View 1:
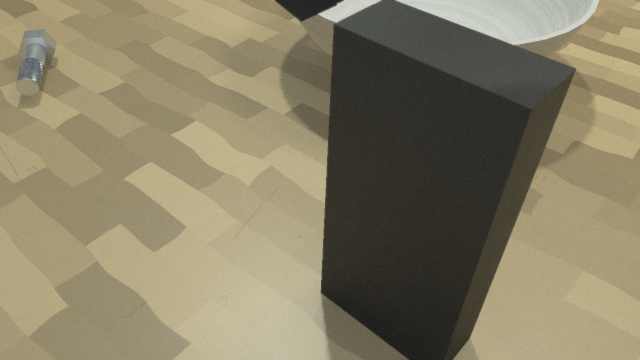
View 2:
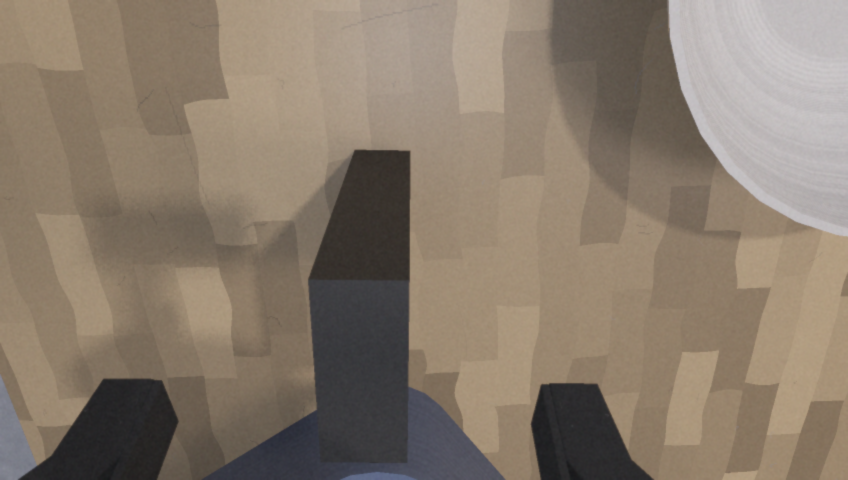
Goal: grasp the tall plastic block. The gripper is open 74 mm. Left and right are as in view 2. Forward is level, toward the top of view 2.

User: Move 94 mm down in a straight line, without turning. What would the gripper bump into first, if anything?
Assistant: The tall plastic block
